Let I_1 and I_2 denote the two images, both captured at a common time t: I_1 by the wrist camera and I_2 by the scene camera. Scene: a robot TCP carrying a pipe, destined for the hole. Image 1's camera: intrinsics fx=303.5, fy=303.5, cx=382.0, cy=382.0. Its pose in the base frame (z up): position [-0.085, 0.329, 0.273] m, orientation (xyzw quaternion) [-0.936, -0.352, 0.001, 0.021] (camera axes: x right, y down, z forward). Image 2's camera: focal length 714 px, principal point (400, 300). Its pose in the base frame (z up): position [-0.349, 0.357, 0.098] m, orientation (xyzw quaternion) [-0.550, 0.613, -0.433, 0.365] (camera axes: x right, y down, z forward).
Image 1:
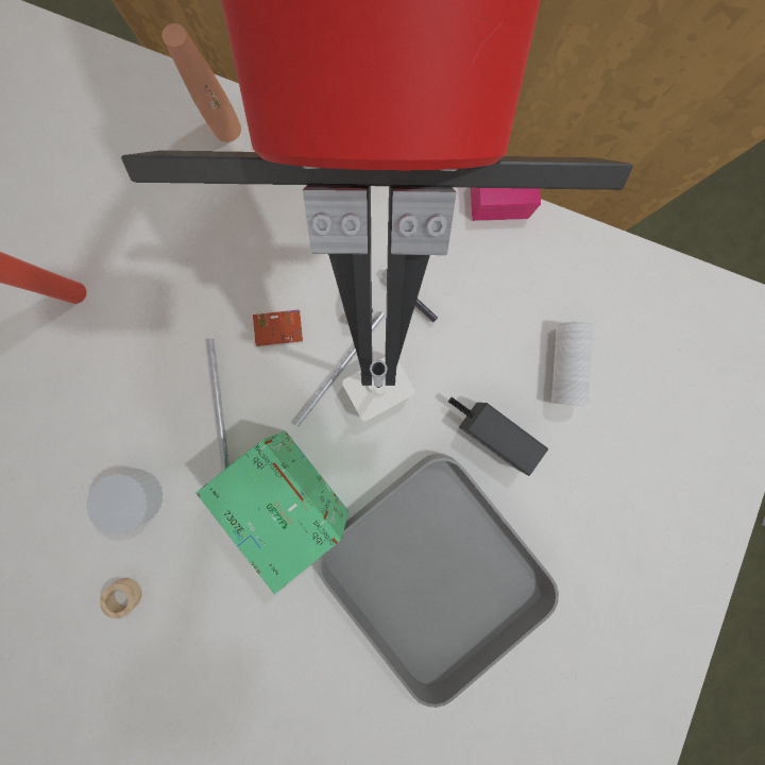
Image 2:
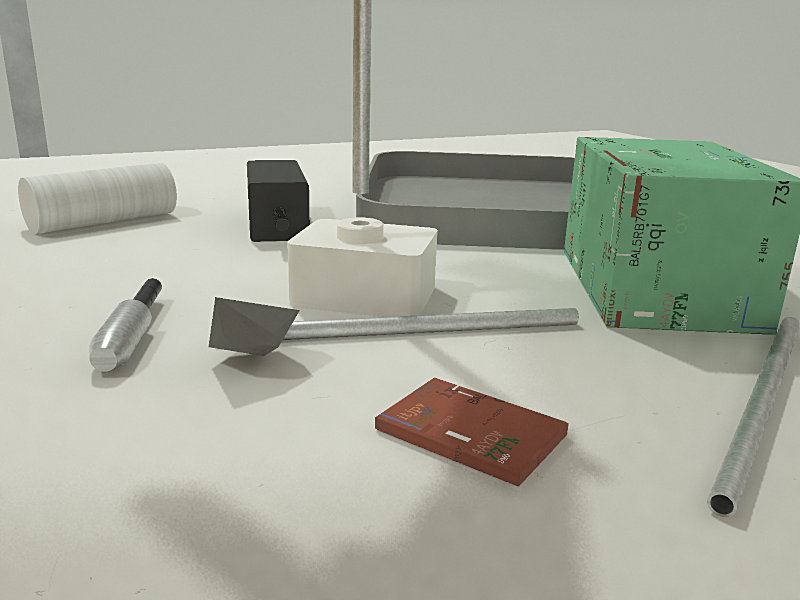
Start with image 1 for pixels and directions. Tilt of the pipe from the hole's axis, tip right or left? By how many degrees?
0 degrees

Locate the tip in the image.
(378, 382)

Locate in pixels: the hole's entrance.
(378, 383)

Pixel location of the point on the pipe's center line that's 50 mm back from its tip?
(378, 379)

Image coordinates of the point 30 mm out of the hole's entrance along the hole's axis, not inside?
(378, 381)

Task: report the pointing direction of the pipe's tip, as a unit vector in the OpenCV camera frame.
[-0.01, 0.04, 1.00]

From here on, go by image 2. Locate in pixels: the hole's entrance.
(360, 223)

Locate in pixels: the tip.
(360, 192)

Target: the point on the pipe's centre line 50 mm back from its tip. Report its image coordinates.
(362, 47)

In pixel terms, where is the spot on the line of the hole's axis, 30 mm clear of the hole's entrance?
(361, 141)

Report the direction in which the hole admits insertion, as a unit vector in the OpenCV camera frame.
[-0.03, 0.93, 0.36]

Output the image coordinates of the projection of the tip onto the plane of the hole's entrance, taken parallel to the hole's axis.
(360, 223)

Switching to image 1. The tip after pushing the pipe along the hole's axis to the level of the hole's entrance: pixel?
(378, 383)
